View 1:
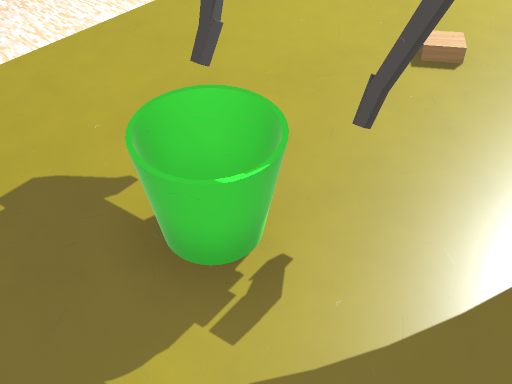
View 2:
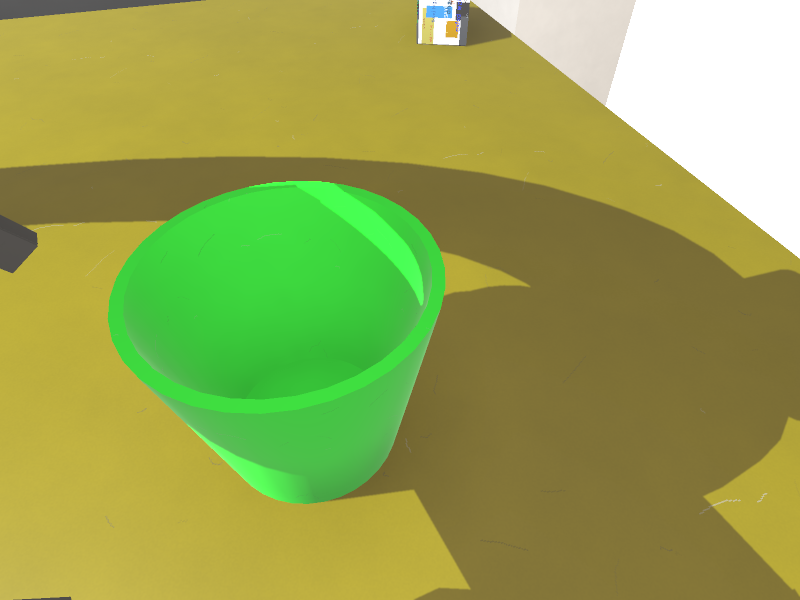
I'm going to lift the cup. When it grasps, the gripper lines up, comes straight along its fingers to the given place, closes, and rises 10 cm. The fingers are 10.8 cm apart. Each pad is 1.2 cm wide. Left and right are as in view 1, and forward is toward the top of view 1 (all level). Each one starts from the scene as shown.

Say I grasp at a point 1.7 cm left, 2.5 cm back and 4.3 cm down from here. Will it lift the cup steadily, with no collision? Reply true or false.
false

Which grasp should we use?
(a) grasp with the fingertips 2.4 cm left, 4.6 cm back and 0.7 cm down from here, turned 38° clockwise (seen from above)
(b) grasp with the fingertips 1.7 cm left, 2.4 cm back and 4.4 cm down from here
(a)

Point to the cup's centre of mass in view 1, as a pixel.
(211, 186)

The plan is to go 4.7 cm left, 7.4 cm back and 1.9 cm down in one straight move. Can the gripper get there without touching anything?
Yes

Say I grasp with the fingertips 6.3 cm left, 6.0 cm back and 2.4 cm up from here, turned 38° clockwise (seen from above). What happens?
The fingers miss it, and close on air.

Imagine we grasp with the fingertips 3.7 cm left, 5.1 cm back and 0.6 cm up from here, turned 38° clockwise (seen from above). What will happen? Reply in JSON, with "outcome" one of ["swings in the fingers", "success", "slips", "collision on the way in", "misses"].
{"outcome": "success"}

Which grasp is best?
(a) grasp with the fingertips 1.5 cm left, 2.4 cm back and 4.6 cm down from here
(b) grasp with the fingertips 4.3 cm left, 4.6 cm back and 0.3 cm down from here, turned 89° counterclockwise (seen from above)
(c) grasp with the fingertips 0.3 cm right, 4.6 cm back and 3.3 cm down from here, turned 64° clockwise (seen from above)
(b)

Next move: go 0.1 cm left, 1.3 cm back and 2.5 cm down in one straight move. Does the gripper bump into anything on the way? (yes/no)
no

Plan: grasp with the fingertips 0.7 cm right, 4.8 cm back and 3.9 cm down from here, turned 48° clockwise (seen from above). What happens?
The fingers miss it, and close on air.

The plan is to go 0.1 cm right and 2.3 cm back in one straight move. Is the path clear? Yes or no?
Yes
